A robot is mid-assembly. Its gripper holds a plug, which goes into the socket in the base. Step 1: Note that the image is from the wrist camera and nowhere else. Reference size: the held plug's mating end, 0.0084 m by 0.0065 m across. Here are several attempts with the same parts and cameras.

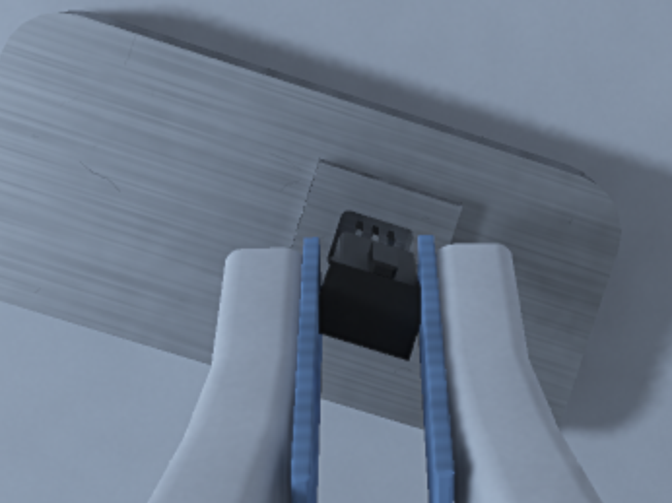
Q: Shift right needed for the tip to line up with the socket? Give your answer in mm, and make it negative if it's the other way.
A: 0.1
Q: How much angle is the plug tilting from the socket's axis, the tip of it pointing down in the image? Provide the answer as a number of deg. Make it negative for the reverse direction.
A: 0
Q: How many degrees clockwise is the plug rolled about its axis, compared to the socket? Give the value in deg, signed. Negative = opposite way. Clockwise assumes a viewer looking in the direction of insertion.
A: 0
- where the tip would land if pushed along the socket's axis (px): (369, 247)
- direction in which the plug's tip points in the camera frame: [-0.05, -0.07, 1.00]

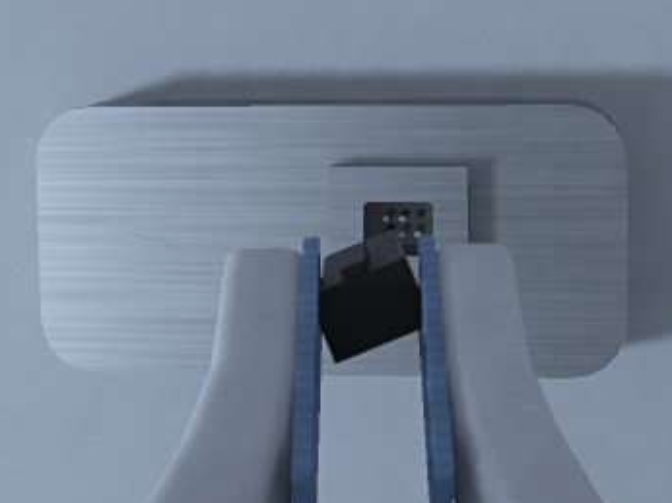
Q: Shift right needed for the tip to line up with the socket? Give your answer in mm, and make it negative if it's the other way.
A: 0.0
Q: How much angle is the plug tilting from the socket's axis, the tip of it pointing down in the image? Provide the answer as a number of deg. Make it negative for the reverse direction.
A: 0
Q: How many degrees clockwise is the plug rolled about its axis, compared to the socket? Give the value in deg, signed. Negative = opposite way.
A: -21
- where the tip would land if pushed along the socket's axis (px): (398, 228)
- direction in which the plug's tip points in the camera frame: [-0.06, -0.07, 1.00]
